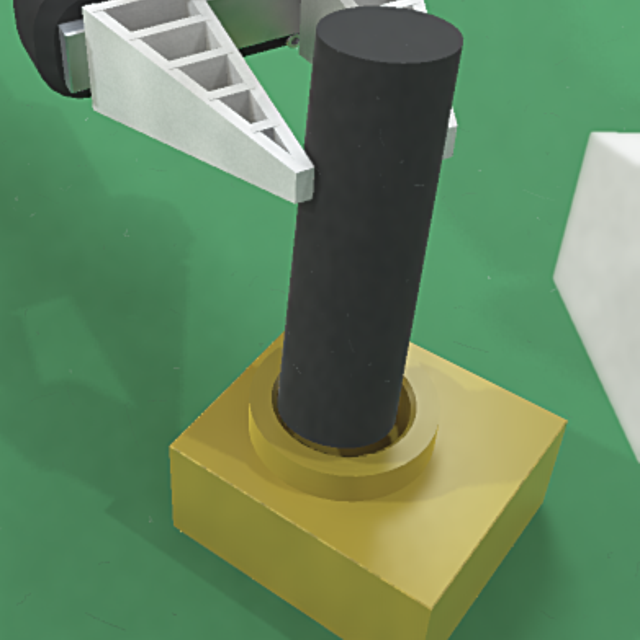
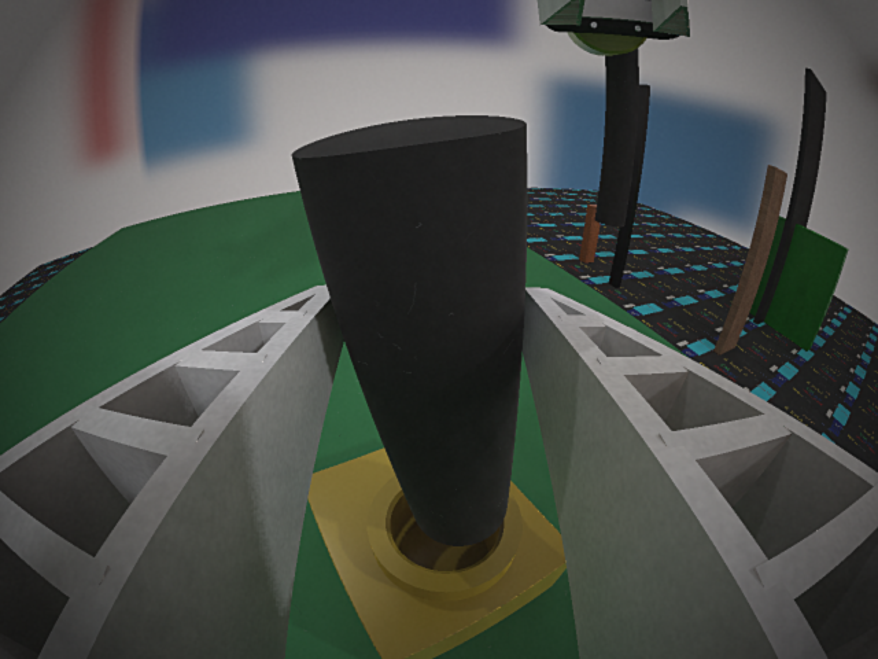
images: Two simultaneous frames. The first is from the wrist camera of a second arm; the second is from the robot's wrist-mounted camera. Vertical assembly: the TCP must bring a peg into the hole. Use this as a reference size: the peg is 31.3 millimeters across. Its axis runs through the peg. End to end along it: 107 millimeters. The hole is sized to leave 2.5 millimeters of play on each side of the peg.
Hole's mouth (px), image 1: (343,399)
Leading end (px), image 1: (336,407)
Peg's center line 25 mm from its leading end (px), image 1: (346,333)
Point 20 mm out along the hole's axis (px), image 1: (348,350)
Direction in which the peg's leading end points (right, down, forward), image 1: [0.00, 0.83, 0.55]
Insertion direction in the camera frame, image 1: [0.06, 0.74, 0.67]
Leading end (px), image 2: (459,502)
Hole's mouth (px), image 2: (444,520)
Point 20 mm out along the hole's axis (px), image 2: (446,488)
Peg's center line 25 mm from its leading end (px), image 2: (454,466)
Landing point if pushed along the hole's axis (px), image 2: (459,508)
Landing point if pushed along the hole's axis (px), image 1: (335,417)

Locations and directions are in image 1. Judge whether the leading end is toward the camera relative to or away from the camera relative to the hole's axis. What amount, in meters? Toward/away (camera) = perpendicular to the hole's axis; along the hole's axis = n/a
0.0065 m toward

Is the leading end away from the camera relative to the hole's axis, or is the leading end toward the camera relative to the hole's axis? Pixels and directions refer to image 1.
Toward

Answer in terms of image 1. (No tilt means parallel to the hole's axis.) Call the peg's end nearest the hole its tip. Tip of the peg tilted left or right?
Left

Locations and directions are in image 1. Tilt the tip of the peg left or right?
Right

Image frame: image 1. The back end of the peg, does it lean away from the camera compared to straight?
Yes

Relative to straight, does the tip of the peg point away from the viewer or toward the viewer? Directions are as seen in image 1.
toward

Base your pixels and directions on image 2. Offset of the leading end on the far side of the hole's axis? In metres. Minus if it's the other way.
0.0051

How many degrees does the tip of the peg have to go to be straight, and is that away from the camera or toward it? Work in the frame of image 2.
8°, toward the camera
